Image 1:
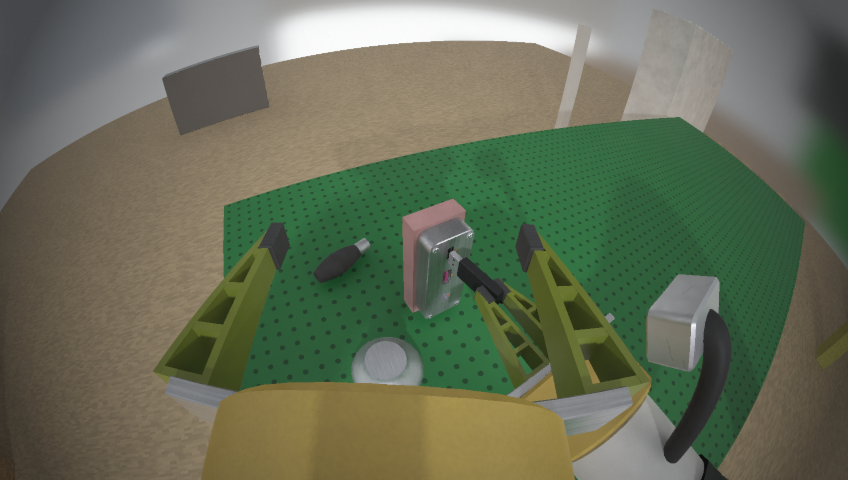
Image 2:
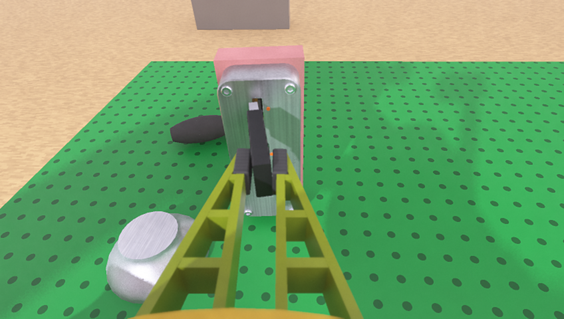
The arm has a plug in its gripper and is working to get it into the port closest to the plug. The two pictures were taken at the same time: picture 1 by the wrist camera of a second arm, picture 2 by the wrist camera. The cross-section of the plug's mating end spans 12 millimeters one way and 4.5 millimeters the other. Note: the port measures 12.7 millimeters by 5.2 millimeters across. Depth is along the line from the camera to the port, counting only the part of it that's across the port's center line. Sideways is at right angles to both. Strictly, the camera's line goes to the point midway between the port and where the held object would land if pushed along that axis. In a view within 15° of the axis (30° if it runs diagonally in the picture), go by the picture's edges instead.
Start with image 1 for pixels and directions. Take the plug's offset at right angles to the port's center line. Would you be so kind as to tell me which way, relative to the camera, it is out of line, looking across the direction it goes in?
Toward the camera
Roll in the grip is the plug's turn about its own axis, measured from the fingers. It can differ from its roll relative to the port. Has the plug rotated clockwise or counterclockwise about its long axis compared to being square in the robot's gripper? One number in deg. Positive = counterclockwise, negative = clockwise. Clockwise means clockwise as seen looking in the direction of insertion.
3
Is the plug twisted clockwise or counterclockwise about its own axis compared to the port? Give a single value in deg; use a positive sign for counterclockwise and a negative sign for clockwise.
0
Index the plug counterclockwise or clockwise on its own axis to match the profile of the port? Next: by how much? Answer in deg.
0 deg
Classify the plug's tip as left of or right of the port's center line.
Left
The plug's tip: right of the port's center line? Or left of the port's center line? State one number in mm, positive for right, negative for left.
-1.6
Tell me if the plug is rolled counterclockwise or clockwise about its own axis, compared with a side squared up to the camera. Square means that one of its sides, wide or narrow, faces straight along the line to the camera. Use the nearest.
Clockwise
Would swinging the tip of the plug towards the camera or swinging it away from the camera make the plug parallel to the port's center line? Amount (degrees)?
4 deg away
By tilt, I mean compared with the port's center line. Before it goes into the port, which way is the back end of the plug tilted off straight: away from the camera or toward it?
The back end is tilted 4° away from the camera.
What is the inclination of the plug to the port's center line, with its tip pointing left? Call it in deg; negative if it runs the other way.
6
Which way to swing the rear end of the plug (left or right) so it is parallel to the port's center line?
Left
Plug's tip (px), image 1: (450, 256)
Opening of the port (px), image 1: (450, 253)
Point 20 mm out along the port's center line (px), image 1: (465, 270)
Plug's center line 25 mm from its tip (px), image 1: (473, 277)
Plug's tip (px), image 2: (254, 112)
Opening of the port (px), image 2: (258, 109)
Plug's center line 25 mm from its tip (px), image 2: (258, 141)
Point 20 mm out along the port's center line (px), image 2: (255, 131)
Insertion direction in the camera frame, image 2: [-0.01, -0.66, 0.75]
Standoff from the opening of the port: 3.2 mm
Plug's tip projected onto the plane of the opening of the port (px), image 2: (254, 109)
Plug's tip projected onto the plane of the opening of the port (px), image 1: (448, 253)
